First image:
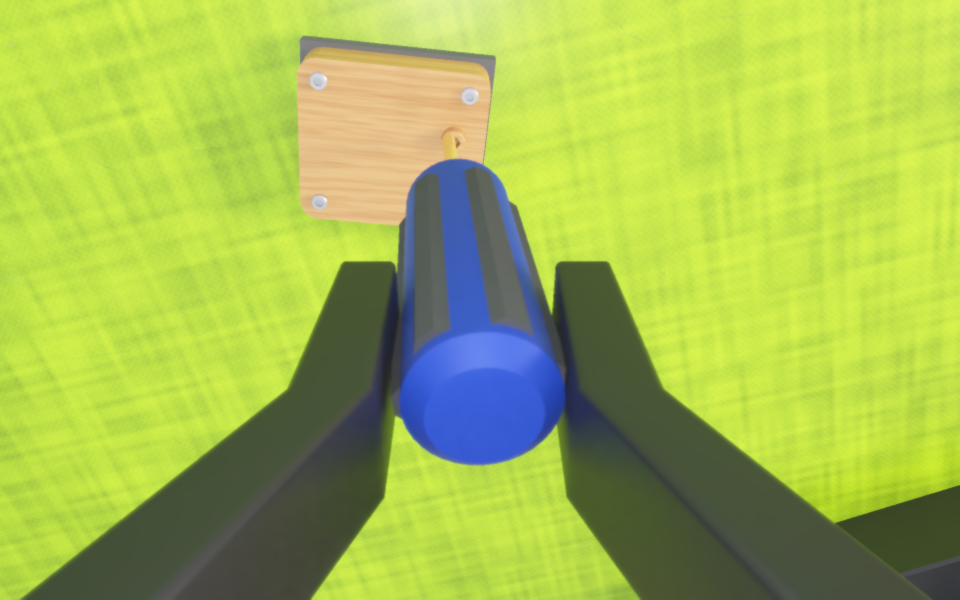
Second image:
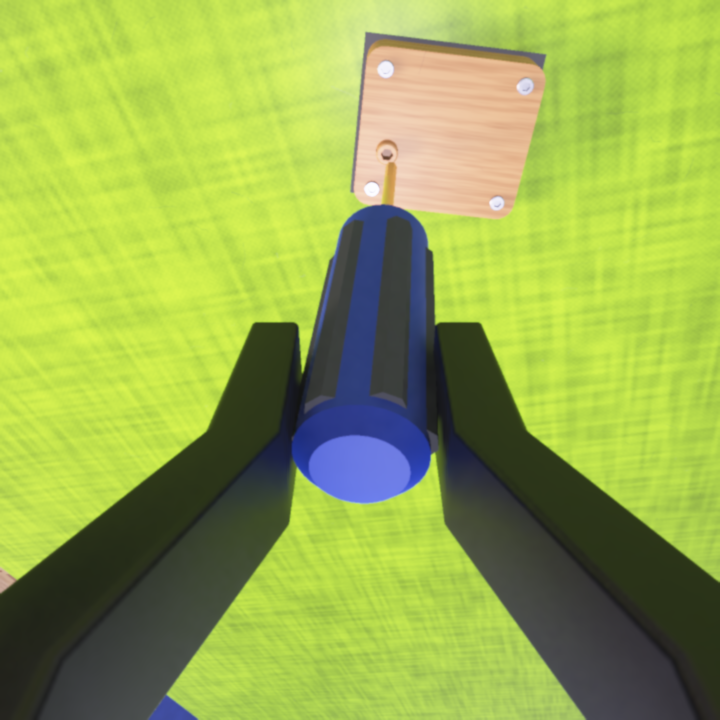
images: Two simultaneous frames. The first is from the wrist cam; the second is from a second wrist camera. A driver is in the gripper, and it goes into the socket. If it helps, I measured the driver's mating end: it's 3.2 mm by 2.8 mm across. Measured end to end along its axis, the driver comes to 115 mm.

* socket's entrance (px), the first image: [453, 143]
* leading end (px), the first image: [448, 138]
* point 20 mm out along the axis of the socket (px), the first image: [453, 172]
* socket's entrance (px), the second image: [387, 154]
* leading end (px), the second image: [391, 166]
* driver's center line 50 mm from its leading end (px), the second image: [382, 251]
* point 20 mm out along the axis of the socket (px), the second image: [387, 178]
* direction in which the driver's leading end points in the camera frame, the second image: [0.07, -0.63, 0.77]
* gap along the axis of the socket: 3 mm
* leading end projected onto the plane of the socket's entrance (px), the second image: [391, 162]
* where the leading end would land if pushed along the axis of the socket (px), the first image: [448, 134]
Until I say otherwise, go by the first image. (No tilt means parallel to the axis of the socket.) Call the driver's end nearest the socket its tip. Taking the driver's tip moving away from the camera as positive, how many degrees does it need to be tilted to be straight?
-3°
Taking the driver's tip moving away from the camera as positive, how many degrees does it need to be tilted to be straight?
-3°
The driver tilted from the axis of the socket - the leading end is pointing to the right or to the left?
left
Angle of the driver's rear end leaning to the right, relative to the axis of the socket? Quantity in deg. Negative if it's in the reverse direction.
3
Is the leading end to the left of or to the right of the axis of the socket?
left
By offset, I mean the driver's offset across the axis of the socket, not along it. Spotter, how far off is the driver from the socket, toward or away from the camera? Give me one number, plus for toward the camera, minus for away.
+2 mm
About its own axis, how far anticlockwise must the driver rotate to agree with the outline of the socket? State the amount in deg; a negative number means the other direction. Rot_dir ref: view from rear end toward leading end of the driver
-6
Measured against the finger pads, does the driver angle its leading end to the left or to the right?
left
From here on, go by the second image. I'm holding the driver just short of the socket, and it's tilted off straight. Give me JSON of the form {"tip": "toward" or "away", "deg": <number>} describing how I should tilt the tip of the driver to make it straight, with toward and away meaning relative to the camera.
{"tip": "away", "deg": 3}
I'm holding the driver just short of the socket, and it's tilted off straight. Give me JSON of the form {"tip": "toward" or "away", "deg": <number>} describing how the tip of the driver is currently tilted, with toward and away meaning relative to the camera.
{"tip": "toward", "deg": 3}
